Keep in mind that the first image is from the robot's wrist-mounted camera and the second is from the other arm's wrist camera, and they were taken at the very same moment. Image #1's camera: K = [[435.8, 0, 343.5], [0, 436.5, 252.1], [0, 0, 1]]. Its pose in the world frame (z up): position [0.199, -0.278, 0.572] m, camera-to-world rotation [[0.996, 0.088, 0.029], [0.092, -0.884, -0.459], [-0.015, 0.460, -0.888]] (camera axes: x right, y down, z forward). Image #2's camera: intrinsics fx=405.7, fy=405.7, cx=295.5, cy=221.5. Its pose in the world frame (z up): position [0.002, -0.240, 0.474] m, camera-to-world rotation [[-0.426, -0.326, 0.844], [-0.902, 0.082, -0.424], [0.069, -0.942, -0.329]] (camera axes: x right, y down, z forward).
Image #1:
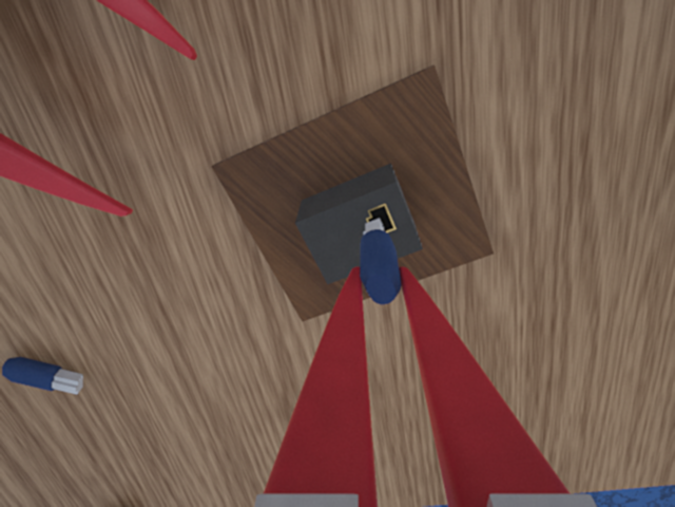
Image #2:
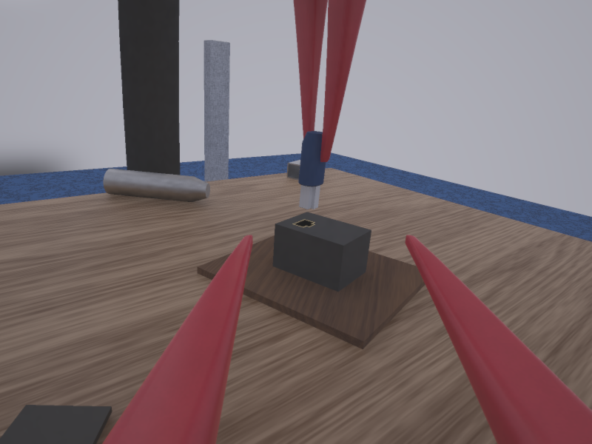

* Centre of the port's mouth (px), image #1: (381, 219)
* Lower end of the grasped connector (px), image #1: (377, 232)
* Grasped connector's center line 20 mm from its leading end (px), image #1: (378, 253)
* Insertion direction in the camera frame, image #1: [0.02, -0.46, 0.89]
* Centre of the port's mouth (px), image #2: (303, 223)
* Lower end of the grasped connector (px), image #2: (308, 206)
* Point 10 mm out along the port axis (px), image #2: (305, 208)
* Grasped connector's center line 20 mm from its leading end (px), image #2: (311, 175)
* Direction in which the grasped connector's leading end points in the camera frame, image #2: [-0.09, 0.94, 0.34]
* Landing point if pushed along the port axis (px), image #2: (307, 224)
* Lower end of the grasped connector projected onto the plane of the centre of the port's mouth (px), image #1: (375, 221)
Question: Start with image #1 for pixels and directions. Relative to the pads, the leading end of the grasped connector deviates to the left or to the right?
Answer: Right
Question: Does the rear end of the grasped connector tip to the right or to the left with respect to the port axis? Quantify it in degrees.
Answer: 1° left
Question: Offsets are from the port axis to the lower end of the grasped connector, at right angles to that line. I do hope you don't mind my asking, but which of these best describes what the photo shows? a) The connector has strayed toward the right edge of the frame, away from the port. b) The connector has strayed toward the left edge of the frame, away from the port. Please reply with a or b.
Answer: b
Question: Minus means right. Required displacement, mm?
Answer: -2.8 mm
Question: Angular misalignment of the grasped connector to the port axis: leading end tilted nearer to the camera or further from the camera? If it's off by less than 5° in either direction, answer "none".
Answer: none
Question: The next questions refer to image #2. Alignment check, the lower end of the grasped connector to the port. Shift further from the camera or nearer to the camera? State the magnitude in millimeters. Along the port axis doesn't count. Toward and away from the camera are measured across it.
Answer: 1.9 mm further
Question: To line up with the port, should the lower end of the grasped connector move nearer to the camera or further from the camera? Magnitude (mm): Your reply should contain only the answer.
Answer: 1.9 mm further
